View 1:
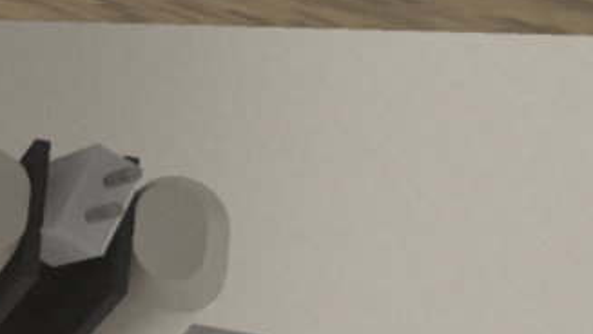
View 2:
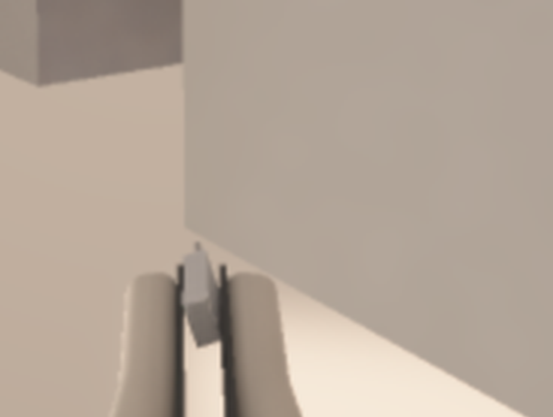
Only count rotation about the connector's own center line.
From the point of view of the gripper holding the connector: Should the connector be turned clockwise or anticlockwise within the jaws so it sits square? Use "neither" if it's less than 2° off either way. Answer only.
clockwise

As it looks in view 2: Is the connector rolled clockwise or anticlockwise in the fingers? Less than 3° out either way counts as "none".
anticlockwise

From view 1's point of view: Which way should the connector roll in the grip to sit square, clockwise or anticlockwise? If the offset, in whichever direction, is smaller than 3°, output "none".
anticlockwise

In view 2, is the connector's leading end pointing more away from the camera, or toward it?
away
